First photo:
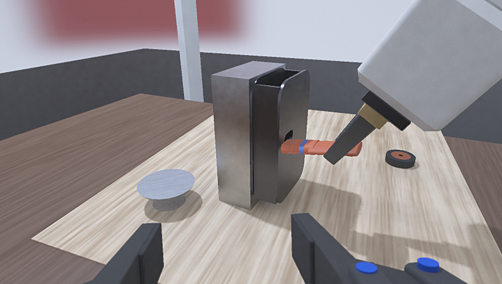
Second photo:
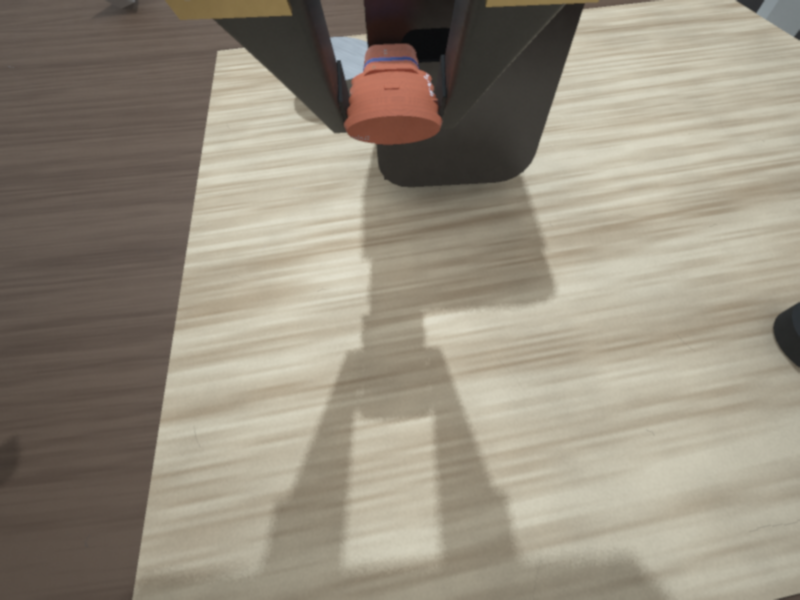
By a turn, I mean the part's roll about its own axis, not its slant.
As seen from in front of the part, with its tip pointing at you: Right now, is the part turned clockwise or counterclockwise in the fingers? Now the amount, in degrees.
0°

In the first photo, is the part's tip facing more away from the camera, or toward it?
Away

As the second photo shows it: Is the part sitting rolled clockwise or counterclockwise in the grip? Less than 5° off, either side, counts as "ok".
ok
